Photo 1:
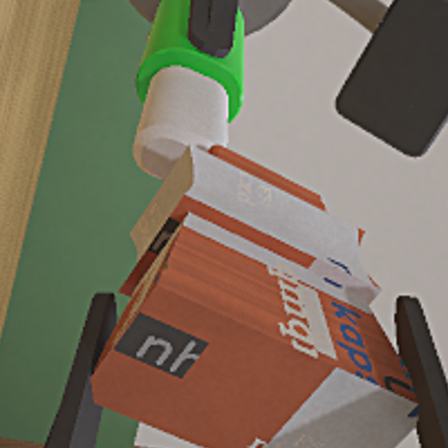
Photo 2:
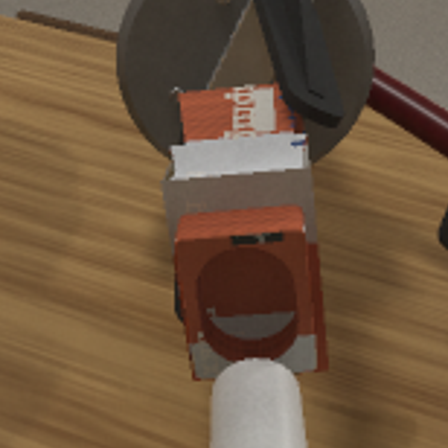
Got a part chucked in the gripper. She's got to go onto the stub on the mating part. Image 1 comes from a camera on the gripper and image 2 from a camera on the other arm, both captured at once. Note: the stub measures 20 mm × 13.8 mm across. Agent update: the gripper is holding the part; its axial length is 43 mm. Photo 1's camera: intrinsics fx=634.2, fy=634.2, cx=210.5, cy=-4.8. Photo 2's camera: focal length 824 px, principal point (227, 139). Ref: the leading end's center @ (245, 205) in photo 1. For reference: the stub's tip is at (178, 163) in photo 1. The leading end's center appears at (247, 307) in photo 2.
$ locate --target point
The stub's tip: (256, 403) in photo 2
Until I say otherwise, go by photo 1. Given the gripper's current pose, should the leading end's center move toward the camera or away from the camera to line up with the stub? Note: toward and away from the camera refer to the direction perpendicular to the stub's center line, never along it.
Toward
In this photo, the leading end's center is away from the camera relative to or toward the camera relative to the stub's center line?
Away
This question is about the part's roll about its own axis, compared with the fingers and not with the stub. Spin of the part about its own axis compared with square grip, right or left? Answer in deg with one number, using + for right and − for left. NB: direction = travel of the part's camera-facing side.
32
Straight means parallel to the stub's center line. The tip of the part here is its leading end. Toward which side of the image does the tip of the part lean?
Left
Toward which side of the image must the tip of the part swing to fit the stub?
Right
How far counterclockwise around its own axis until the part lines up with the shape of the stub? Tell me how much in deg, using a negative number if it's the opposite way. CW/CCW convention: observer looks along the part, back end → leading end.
4
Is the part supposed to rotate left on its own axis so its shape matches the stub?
Yes
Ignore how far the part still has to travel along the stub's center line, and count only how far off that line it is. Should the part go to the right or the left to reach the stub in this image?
The left
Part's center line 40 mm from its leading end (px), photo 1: (253, 386)
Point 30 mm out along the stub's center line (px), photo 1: (160, 278)
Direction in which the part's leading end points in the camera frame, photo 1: [0.02, -0.35, 0.94]
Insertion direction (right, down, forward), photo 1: [0.05, -0.38, 0.92]
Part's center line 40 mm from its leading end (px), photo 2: (251, 195)
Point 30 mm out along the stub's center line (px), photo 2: (251, 301)
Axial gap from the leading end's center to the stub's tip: 3 mm
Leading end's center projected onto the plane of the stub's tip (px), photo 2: (248, 318)
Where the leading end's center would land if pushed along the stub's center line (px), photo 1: (245, 195)
